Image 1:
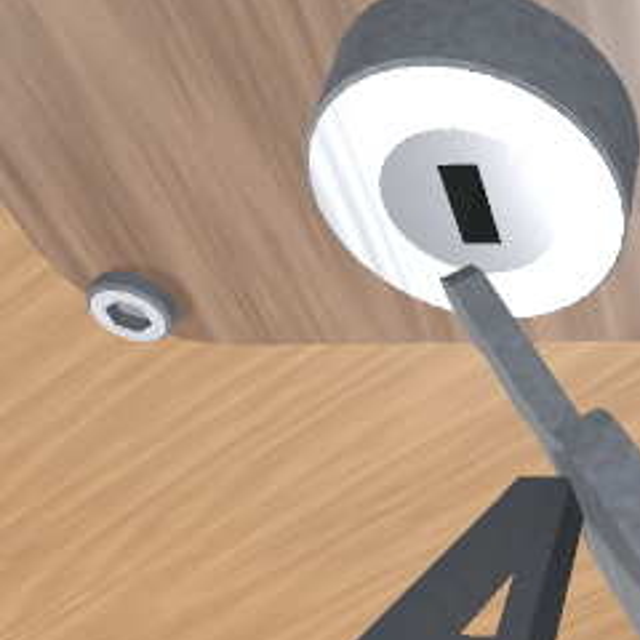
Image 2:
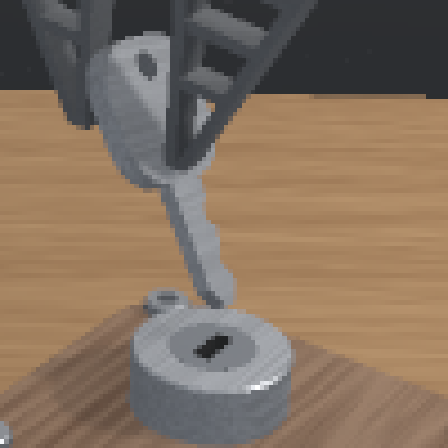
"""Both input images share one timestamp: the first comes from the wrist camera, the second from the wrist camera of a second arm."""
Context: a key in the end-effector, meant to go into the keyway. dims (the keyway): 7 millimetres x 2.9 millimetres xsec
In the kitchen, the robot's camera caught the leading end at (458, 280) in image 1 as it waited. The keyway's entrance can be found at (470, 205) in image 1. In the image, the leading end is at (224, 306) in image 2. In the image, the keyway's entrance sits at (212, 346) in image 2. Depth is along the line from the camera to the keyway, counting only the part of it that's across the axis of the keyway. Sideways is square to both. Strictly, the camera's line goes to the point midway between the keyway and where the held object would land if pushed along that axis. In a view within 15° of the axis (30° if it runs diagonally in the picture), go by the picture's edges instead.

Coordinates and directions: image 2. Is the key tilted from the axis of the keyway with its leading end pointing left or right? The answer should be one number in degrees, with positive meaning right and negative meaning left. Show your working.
Leading end at (224, 306)
30 mm back along its center line: (148, 97)
If it were straight, that would be at (237, 110)
The difference has a component of 92.3 px left
At about 7.64 px/mm, that's 92.3 / 7.64 = 12.1 mm
Its back end leans asin(12.1 / 30) = 24° that way, so its leading end points right
So: 24

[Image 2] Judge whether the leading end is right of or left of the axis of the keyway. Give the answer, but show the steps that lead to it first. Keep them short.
Leading end at (224, 306), keyway at (212, 346)
Gap along the axis ≈ 5.9 mm
Pushed straight in, it lands at (221, 342)
Its miss has a component of 8.4 px right
Scale that way ≈ 7.19 px/mm
Offset = 8.4 / 7.19 = 1.2 mm
So: Right

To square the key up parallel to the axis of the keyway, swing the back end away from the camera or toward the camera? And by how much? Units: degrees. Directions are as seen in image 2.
Toward, 26°

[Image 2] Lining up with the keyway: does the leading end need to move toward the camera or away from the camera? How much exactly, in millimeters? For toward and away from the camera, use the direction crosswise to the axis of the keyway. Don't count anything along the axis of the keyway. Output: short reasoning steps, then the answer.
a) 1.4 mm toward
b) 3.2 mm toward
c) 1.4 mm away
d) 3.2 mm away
Image 2: leading end at (224, 306), keyway at (212, 346)
Image 1: leading end at (458, 280), keyway at (470, 205)
Let g be the gap along the axis, d the offset away from image 2's camera, and s the offset to the right in image 2
s ≈ 1.2 mm
In image 2 it looks 5.7 mm out along the axis: 0.84 g + 0.54 d = 5.7
In image 1 it looks 0.5 mm across the axis (right is positive): 0.83 d - 0.56 s = 0.5
Solving: g = 5.9 mm, d = 1.4 mm
So: a

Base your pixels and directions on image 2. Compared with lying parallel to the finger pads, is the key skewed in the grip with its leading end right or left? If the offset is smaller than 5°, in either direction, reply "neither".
Right
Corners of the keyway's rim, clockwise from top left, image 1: (436, 164), (477, 163), (502, 243), (463, 243)
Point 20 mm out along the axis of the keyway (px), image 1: (418, 411)
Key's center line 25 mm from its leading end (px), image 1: (632, 542)
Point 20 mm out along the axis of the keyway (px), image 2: (221, 221)
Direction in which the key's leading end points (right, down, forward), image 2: [0.30, 0.92, 0.25]
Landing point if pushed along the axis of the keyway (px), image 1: (472, 225)
